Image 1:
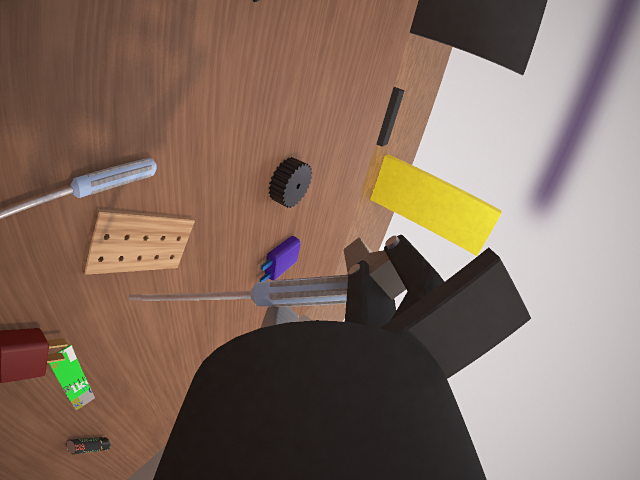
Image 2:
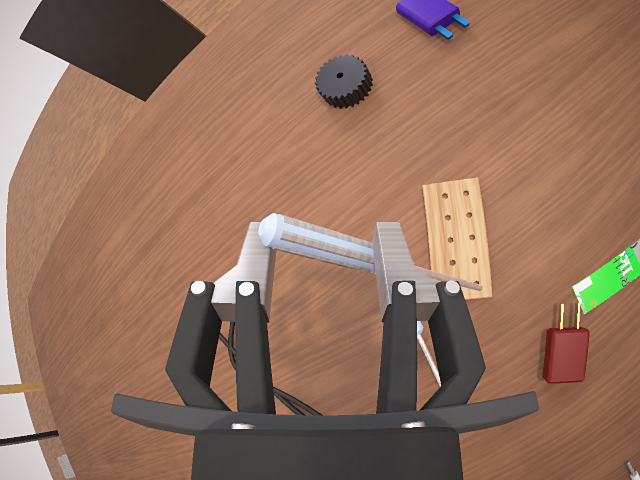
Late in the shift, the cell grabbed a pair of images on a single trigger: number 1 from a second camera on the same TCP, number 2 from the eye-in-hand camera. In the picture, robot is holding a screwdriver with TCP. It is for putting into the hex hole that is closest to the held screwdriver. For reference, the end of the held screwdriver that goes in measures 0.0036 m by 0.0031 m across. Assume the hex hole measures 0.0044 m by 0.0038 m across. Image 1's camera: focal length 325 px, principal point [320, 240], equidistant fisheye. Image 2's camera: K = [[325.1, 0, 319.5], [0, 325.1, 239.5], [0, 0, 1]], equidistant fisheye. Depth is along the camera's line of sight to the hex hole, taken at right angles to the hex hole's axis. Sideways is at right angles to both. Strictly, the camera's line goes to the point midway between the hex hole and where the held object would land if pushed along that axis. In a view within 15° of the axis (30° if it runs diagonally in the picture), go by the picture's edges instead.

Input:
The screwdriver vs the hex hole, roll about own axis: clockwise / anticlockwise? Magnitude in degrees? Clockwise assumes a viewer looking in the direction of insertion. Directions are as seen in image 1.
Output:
Can't tell exactly from this view: probably between 17° clockwise and 27° anticlockwise. I'd look again from closer, or from another side.

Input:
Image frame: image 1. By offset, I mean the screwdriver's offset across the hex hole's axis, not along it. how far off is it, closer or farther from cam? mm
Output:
closer, 1.9 mm

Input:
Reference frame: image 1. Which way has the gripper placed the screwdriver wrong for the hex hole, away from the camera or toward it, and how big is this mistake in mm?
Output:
Toward the camera, 1.9 mm.

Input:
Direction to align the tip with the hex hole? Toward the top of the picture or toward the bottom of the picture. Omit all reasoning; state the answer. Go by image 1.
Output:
Up

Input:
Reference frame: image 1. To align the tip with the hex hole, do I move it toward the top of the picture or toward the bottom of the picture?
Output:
Up

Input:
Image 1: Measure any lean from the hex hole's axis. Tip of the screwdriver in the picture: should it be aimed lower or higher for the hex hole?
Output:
higher

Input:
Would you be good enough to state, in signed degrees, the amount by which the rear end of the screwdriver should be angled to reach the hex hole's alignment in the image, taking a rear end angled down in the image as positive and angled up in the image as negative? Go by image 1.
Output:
+32°
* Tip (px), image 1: [130, 297]
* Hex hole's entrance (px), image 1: [101, 259]
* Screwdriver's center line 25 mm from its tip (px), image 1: [164, 297]
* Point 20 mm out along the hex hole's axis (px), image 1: [115, 277]
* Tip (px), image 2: [480, 288]
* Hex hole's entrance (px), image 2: [476, 283]
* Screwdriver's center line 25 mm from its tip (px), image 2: [456, 281]
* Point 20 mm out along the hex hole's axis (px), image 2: [478, 283]
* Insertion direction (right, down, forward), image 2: [0.42, 0.14, 0.90]
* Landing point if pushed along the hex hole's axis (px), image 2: [476, 287]
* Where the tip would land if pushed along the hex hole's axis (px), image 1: [97, 259]

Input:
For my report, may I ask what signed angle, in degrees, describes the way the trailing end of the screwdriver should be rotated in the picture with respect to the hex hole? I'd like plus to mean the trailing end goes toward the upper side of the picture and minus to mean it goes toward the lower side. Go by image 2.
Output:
-10°

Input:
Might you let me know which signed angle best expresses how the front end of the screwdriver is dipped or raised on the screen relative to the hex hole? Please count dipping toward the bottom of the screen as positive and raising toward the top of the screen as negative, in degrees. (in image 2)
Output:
+10°
